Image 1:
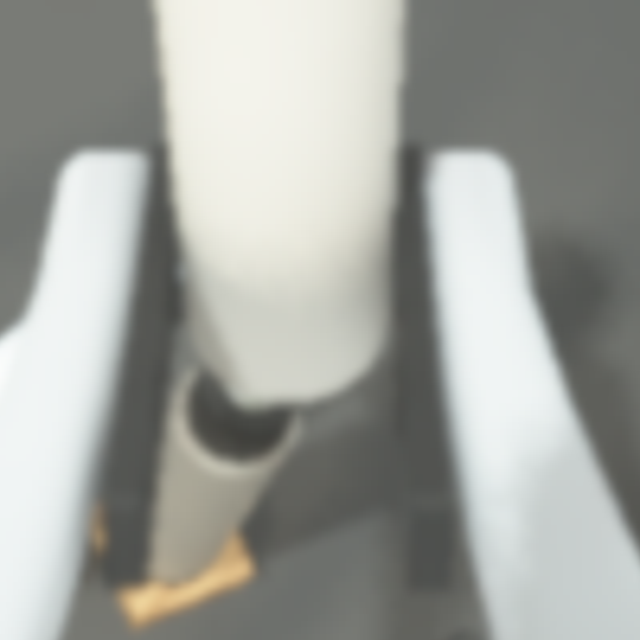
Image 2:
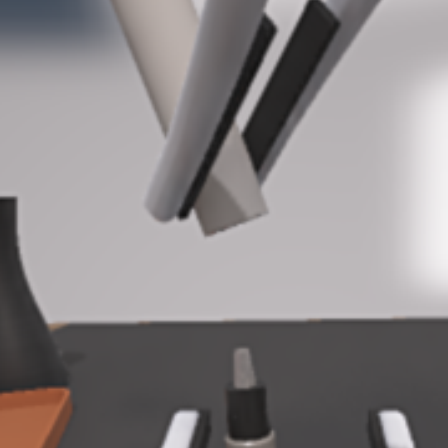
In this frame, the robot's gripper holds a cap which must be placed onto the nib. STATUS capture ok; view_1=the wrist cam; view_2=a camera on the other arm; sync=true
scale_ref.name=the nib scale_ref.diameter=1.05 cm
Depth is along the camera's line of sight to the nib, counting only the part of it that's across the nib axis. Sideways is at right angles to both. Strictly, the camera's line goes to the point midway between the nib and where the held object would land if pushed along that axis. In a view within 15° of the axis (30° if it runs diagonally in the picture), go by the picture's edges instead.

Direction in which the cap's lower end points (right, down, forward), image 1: [0.00, 0.55, 0.83]
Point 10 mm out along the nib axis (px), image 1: (283, 323)
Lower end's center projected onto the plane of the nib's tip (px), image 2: (248, 354)
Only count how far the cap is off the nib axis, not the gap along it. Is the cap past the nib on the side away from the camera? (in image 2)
No
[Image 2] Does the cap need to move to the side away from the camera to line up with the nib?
Yes
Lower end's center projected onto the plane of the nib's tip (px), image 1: (241, 404)
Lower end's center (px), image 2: (236, 225)
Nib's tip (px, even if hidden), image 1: (267, 355)
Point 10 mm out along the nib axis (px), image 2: (237, 306)
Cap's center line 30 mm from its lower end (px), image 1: (281, 68)
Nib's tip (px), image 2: (241, 350)
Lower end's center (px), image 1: (288, 316)
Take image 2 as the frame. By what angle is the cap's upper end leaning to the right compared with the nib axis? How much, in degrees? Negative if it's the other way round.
-16
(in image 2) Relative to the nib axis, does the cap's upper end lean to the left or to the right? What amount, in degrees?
Left, 16 deg
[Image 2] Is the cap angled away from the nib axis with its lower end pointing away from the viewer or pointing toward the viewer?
Toward
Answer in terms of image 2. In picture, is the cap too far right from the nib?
Yes
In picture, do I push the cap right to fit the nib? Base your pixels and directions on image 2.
No
